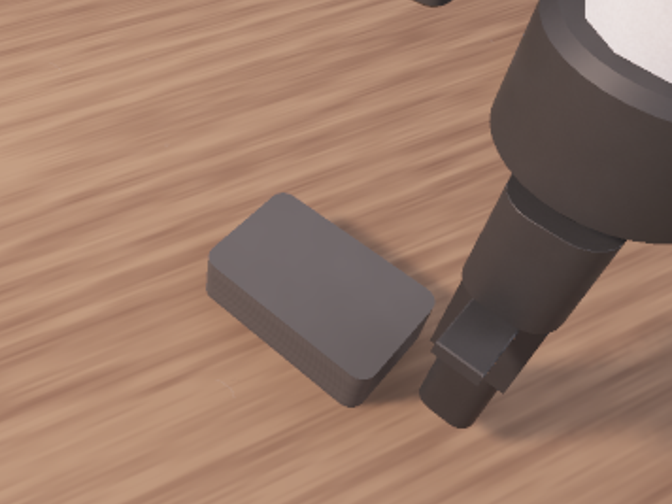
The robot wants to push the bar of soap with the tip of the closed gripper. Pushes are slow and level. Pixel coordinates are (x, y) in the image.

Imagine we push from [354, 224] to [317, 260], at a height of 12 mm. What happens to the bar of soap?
It slides, and turns counterclockwise by about 10° (seen from above).
